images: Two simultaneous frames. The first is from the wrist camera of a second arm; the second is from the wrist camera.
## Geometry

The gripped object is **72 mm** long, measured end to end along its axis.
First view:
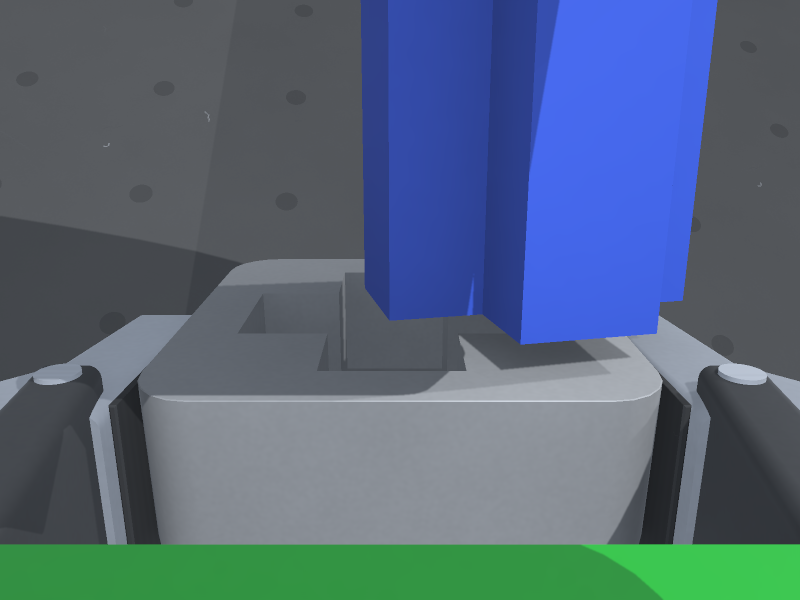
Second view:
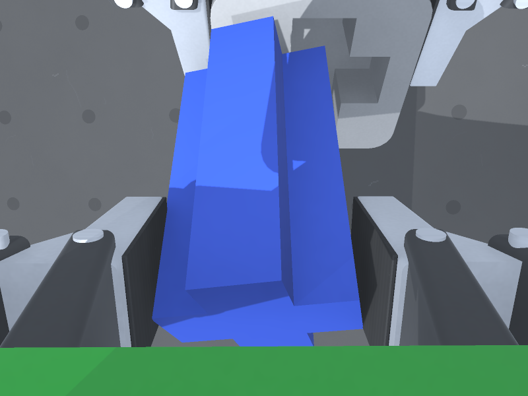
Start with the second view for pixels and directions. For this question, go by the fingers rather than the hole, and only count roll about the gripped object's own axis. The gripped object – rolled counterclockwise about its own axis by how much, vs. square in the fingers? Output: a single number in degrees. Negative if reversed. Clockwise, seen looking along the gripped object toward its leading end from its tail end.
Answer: 13
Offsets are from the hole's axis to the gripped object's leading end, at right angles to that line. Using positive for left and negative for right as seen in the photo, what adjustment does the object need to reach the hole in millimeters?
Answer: -17 mm
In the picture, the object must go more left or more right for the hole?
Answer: More right
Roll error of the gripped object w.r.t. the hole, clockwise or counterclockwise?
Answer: Counterclockwise
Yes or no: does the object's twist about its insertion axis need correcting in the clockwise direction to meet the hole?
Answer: Yes
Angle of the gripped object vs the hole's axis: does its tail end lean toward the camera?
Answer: No
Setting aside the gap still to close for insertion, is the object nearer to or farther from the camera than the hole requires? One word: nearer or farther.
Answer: nearer
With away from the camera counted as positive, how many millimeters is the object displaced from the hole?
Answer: -4 mm
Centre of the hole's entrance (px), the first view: [393, 311]
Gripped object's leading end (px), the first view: [517, 294]
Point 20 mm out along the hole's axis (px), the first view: [392, 170]
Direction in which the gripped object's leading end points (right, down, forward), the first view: [0.00, 0.97, 0.26]
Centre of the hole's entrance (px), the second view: [316, 81]
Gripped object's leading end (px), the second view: [259, 82]
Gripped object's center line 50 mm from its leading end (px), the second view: [260, 229]
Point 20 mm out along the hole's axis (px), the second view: [322, 126]
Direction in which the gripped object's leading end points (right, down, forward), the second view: [-0.01, -0.83, 0.56]
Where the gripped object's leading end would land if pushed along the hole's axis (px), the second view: [259, 75]
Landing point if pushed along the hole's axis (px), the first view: [516, 316]
